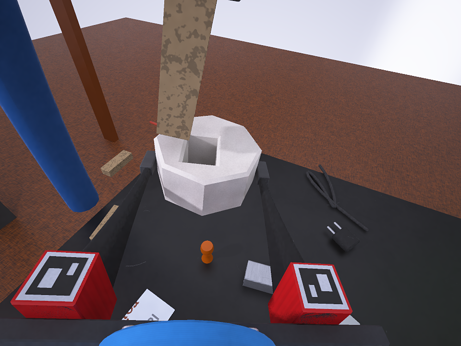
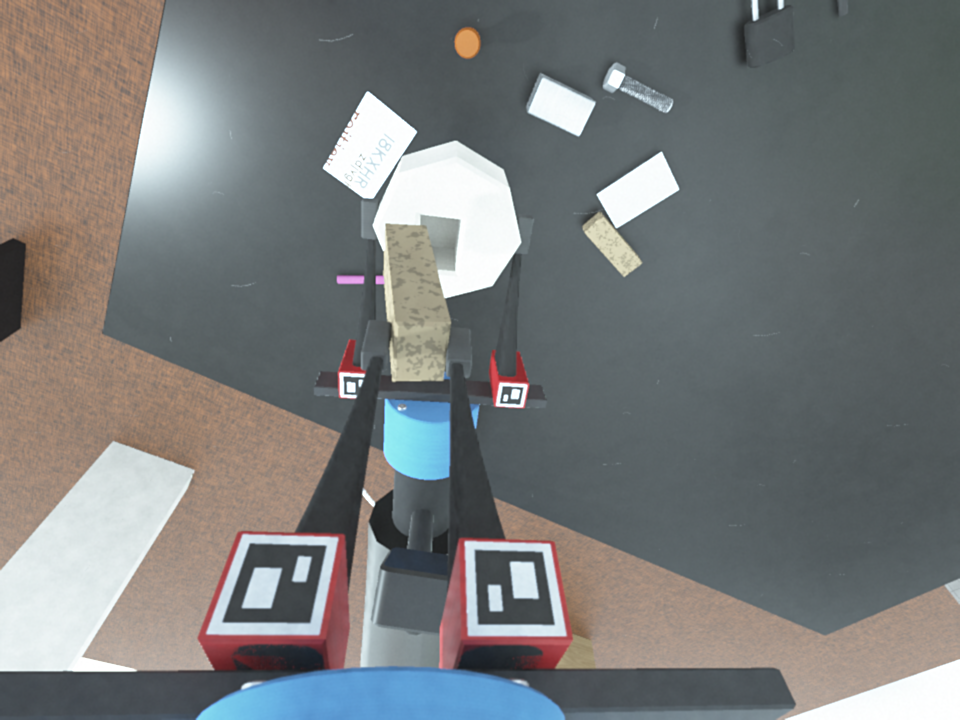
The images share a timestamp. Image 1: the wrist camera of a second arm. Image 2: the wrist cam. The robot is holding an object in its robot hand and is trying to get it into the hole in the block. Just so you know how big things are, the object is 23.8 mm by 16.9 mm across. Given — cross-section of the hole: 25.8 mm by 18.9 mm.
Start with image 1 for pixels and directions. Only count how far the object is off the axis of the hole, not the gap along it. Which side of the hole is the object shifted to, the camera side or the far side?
The far side, 3.7 mm.
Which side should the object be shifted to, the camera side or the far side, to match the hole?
The camera side, 3.7 mm.
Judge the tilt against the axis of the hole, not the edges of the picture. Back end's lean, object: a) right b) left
a
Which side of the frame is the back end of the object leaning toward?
Right
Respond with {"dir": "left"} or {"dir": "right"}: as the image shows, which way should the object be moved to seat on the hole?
{"dir": "right"}
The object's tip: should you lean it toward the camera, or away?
toward
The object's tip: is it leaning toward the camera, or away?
away
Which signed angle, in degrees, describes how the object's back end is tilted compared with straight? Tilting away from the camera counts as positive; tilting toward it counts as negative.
-2.8°
